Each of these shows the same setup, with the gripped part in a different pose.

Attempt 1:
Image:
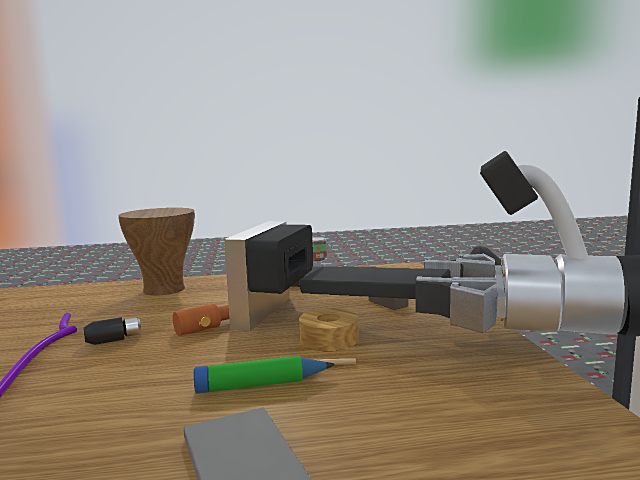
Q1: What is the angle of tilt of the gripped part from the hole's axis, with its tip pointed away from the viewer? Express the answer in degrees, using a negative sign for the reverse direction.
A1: +11.6
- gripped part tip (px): (311, 279)
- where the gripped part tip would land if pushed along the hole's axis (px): (296, 278)
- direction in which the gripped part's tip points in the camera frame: [-0.88, 0.01, 0.48]
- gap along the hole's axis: 14.8 mm

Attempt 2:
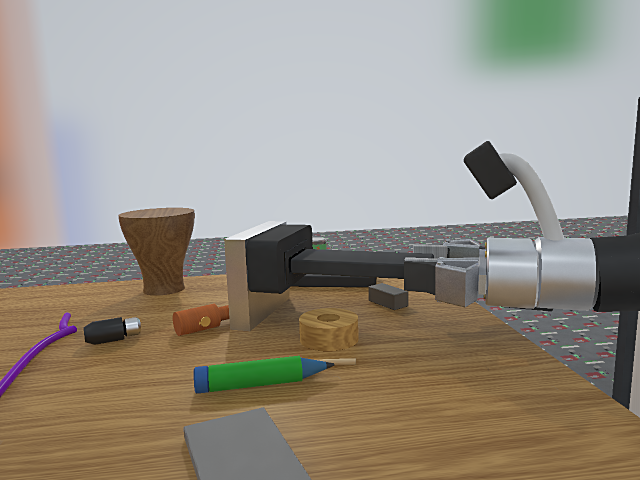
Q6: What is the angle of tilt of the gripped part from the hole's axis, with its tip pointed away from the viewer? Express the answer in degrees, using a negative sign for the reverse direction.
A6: 0.0
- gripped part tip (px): (298, 260)
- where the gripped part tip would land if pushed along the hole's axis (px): (298, 260)
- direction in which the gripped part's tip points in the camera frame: [-0.95, -0.03, 0.30]
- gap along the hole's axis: 0.2 mm

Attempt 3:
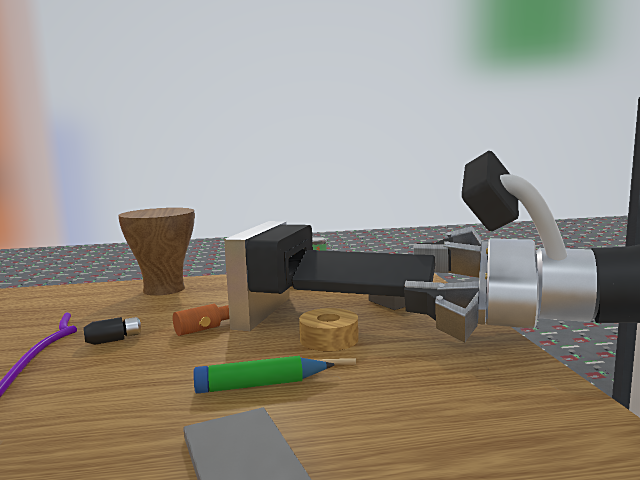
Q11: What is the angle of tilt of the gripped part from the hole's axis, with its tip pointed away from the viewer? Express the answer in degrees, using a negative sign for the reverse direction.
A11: +0.7
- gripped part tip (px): (299, 269)
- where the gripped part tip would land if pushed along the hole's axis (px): (298, 269)
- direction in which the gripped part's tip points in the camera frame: [-0.95, -0.03, 0.31]
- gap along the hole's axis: 1.2 mm

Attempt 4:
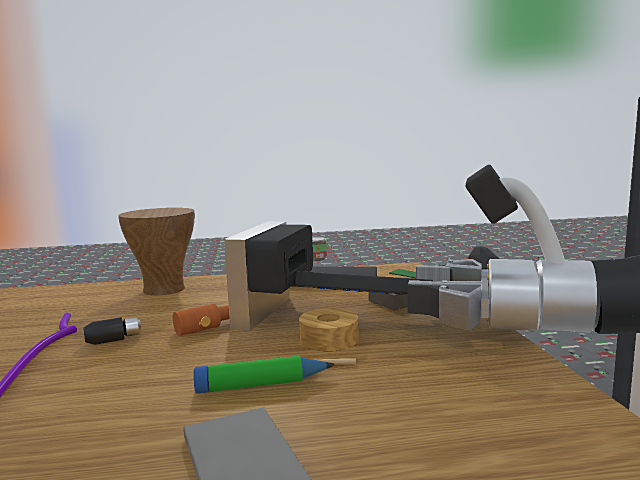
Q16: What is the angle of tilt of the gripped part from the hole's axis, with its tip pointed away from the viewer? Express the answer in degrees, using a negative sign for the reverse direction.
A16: -1.4
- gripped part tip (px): (302, 279)
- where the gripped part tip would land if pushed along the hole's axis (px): (299, 279)
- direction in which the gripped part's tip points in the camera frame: [-0.96, -0.04, 0.28]
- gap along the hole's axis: 2.8 mm

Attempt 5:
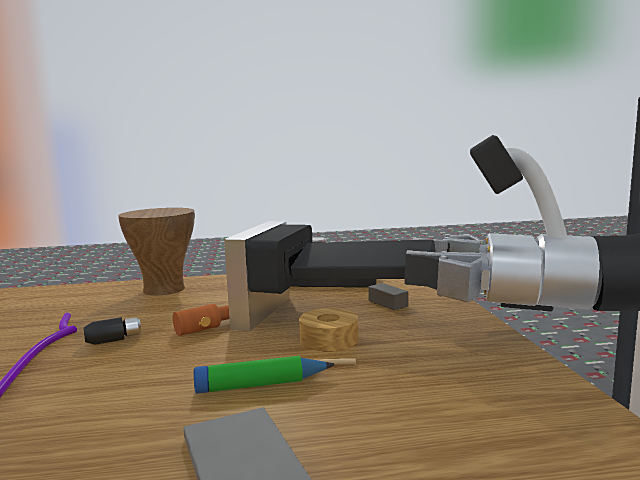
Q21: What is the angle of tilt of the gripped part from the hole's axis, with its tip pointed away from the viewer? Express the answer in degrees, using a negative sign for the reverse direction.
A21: +3.9
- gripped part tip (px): (299, 260)
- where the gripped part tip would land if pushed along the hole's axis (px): (298, 260)
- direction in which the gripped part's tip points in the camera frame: [-0.93, 0.03, 0.36]
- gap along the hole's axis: 1.2 mm

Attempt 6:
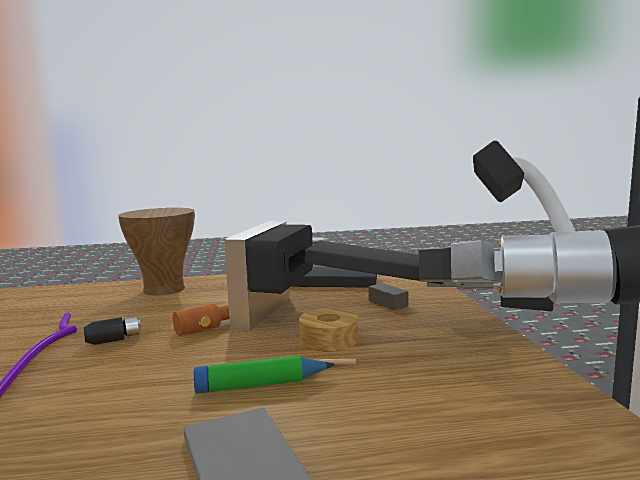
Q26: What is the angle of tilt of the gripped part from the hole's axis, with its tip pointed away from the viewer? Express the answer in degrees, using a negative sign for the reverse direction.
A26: -1.1
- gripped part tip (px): (312, 251)
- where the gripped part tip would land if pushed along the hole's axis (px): (299, 250)
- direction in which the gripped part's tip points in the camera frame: [-0.95, -0.13, 0.28]
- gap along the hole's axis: 12.5 mm

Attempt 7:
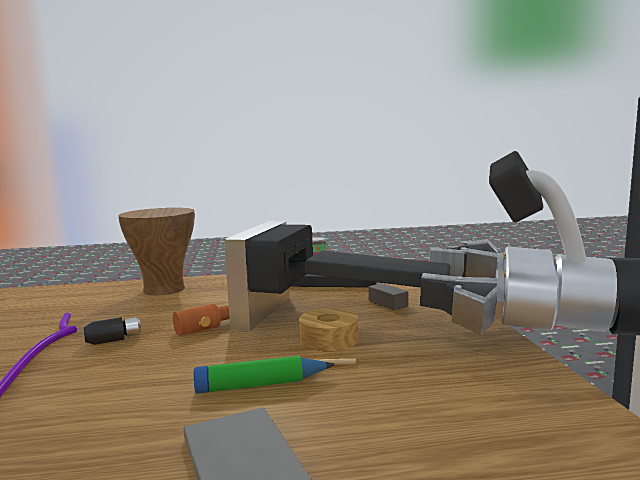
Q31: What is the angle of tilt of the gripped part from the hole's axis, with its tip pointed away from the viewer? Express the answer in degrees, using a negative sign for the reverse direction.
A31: -0.4
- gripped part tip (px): (312, 261)
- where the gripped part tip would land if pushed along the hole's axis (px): (298, 260)
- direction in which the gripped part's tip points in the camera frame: [-0.95, -0.09, 0.29]
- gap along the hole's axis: 14.3 mm

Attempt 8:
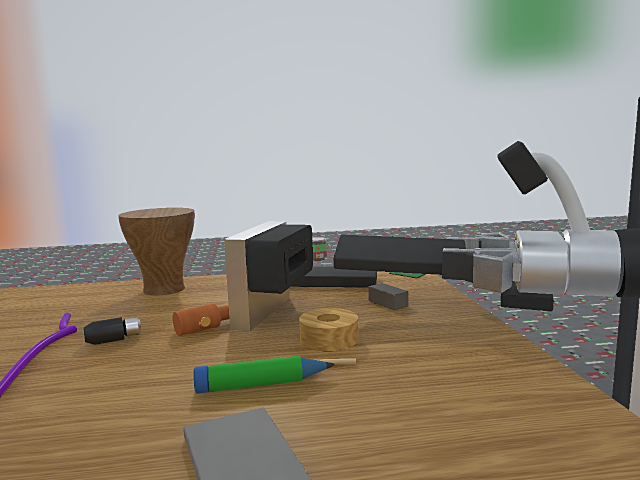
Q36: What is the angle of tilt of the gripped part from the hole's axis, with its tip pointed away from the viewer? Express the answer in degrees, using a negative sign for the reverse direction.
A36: -6.9
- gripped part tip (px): (336, 251)
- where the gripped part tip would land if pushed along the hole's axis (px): (309, 250)
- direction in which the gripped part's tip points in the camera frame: [-0.98, -0.04, 0.18]
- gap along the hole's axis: 27.5 mm
